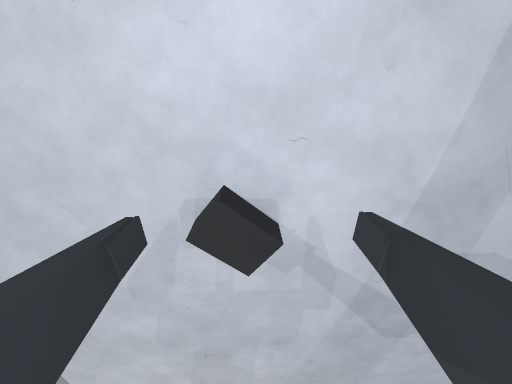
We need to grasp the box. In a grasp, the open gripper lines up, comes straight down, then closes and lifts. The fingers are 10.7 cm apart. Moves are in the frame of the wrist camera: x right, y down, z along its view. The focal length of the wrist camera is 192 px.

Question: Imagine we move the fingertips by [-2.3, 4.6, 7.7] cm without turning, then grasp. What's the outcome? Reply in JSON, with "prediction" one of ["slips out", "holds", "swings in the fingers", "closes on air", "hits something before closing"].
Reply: {"prediction": "slips out"}

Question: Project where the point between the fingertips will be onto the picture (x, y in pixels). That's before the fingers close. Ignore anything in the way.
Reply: [228, 262]

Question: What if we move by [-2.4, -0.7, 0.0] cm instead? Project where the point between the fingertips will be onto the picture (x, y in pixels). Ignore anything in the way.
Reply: [203, 213]

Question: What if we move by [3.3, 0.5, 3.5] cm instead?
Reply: [300, 225]

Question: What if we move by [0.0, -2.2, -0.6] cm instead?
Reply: [250, 183]

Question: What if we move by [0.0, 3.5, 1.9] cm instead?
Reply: [252, 280]
